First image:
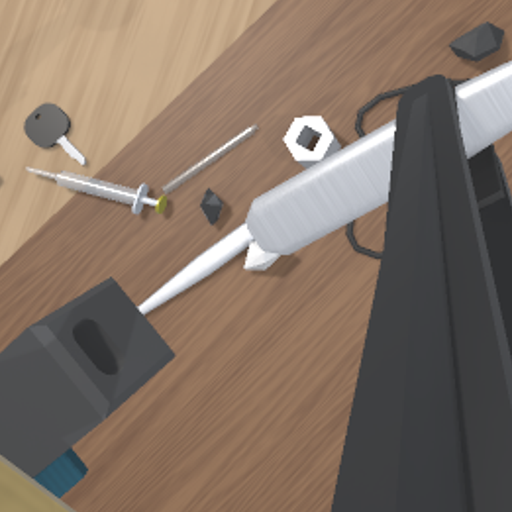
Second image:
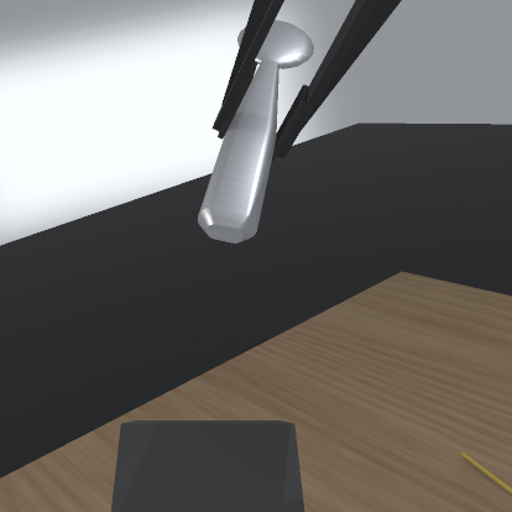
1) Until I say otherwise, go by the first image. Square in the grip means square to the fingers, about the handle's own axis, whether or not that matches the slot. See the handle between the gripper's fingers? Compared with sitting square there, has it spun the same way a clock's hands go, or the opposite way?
It has spun the same way as a clock's hands, by 14°.
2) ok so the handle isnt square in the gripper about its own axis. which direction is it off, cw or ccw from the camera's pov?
cw
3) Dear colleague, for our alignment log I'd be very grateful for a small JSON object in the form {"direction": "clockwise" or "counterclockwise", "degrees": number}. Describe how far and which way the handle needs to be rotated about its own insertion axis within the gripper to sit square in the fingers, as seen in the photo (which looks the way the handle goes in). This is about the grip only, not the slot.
{"direction": "counterclockwise", "degrees": 14}
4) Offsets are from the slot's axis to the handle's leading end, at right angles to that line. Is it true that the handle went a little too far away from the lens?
No
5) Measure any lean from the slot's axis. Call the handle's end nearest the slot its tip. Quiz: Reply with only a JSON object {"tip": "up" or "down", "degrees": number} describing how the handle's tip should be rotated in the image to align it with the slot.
{"tip": "down", "degrees": 10}
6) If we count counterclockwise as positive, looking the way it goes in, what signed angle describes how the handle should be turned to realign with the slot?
-8°
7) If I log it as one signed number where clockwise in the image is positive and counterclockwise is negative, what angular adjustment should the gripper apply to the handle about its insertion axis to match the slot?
8°
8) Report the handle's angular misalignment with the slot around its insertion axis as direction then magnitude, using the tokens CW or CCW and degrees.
CCW 8
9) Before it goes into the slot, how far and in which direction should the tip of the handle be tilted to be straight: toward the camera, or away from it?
3° away from the camera
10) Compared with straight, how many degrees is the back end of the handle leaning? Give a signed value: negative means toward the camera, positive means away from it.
+3°
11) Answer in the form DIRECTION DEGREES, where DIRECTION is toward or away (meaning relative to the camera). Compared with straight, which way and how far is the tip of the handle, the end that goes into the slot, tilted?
toward 3
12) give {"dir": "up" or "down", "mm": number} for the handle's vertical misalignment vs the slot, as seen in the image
{"dir": "down", "mm": 4.1}
